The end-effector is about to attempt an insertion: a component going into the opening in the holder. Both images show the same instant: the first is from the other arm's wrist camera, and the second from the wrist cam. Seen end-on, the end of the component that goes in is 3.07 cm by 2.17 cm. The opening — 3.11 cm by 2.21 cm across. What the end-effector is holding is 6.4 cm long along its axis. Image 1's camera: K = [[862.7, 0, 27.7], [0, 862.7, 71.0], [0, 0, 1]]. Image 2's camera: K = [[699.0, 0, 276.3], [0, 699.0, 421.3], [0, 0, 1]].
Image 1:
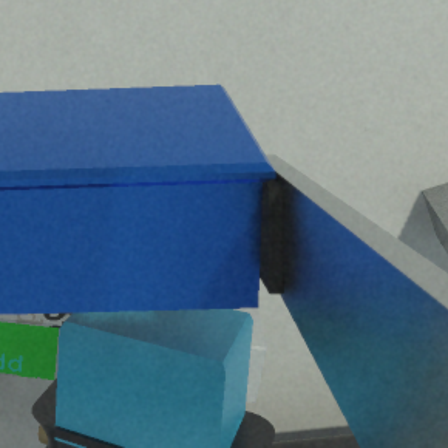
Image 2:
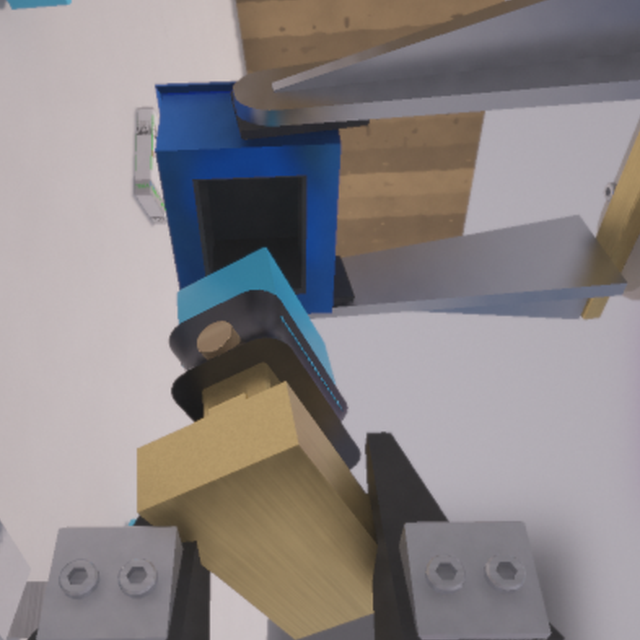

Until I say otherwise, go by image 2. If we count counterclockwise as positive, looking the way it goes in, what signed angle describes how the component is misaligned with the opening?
25°
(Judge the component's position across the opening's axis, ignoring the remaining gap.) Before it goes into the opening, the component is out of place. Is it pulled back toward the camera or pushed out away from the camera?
Pushed out
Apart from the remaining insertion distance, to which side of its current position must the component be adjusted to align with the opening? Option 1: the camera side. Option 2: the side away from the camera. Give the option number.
1
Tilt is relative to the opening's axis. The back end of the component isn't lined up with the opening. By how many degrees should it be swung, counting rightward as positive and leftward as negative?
-6°
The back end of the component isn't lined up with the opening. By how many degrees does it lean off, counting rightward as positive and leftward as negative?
+6°
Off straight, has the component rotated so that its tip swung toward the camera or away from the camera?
Away from the camera
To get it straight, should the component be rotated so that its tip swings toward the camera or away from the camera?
Toward the camera
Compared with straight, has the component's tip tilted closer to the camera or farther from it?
Farther from the camera.
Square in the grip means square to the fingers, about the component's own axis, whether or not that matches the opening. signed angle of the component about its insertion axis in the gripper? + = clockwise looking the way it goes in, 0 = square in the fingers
-25°
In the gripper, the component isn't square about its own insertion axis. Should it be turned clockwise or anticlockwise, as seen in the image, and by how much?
clockwise, 25°
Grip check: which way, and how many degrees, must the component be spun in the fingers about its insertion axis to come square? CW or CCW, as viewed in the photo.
CW 25°
